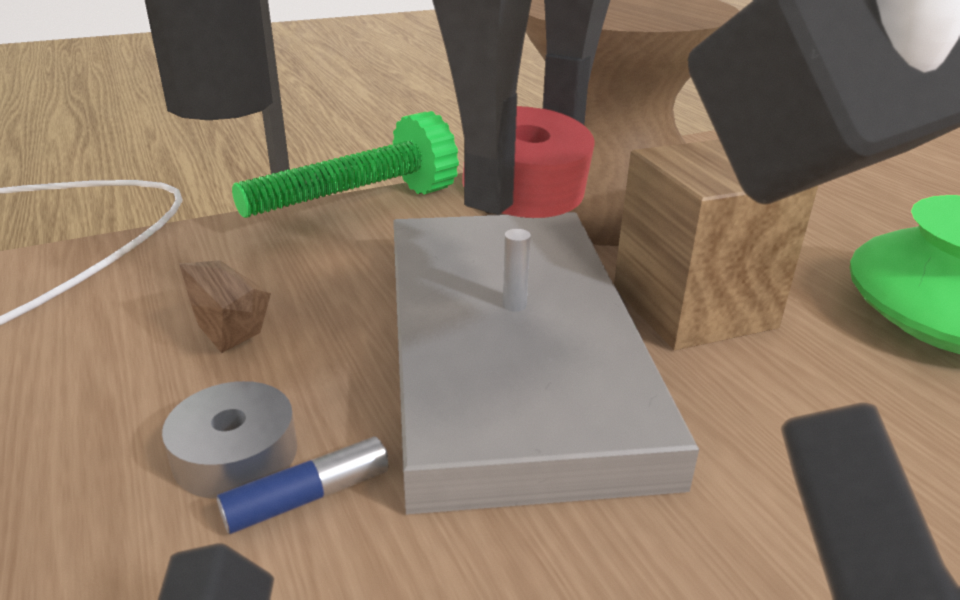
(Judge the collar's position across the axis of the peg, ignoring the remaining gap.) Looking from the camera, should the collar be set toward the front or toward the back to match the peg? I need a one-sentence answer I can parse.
It should be set toward the back.

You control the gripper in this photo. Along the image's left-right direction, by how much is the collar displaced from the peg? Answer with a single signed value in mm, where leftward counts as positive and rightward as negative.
-1.0 mm

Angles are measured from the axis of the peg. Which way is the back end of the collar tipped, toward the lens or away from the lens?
Toward the lens

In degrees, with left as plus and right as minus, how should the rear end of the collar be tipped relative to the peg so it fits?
+5°

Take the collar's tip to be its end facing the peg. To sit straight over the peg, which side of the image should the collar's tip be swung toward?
Right
